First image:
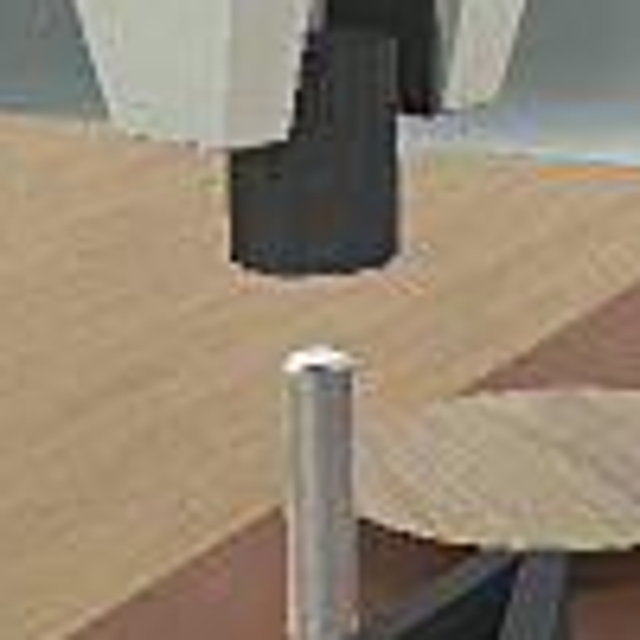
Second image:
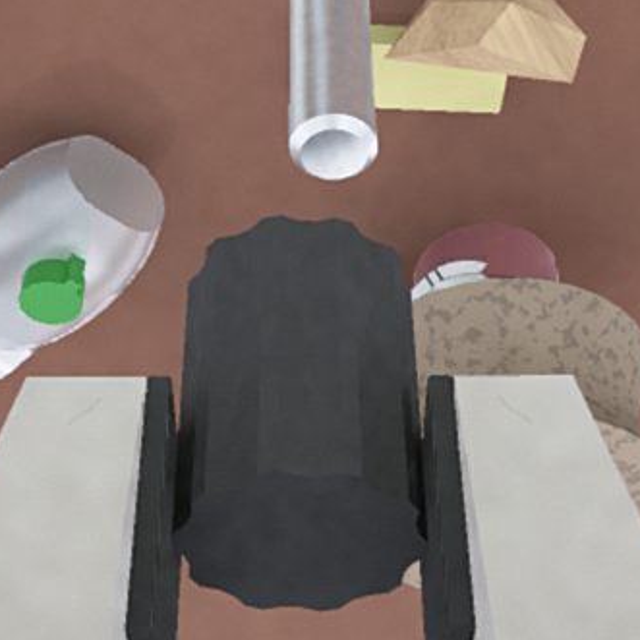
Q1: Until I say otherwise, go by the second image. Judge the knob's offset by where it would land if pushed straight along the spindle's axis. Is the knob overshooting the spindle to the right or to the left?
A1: left

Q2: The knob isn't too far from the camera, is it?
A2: Yes, it is.

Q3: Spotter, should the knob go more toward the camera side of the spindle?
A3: Yes

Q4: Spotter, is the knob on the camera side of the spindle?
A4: No
